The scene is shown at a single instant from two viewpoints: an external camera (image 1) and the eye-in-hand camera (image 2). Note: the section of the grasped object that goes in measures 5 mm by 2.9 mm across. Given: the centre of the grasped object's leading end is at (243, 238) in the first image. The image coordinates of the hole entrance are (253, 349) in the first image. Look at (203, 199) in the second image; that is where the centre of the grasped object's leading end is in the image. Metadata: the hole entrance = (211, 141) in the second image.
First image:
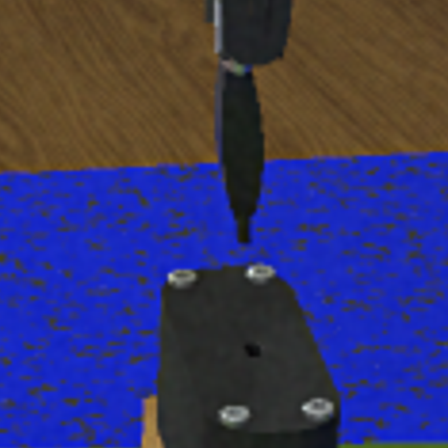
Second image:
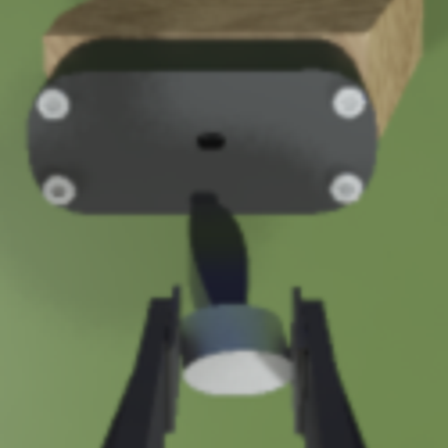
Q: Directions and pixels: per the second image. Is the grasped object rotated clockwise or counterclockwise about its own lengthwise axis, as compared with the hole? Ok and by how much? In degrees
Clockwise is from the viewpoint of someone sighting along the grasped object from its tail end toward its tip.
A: Unclear from this view: probably between 14° clockwise and 18° counterclockwise. I'd look again from closer, or from another side.
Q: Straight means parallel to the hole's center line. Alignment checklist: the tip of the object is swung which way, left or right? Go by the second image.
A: left
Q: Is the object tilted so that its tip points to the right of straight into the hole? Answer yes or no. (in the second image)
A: no
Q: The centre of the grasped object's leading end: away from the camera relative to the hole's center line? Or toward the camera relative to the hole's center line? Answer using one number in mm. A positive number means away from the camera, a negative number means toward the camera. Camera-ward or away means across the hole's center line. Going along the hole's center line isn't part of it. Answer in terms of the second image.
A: +3.1
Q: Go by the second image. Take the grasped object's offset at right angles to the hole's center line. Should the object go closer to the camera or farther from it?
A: Closer
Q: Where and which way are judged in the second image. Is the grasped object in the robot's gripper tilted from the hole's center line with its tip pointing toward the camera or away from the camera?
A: Toward
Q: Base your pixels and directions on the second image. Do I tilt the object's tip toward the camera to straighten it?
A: No.
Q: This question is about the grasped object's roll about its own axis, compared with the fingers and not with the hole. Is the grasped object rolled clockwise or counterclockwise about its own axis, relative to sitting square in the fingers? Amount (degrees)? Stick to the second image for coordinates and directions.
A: Can't tell exactly from this view: somewhere between 7° clockwise and 25° counterclockwise. I'd look again from closer, or from another side.
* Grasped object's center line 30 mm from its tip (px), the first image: (237, 111)
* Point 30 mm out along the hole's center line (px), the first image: (260, 218)
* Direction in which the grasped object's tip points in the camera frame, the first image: [-0.04, 0.79, 0.62]
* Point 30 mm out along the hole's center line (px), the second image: (206, 190)
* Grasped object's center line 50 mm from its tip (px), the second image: (235, 349)
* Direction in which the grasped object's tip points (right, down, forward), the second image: [-0.10, -0.48, 0.87]
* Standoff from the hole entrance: 25.2 mm
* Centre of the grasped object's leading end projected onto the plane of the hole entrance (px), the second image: (207, 156)
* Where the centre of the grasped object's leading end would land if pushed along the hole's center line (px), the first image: (238, 348)
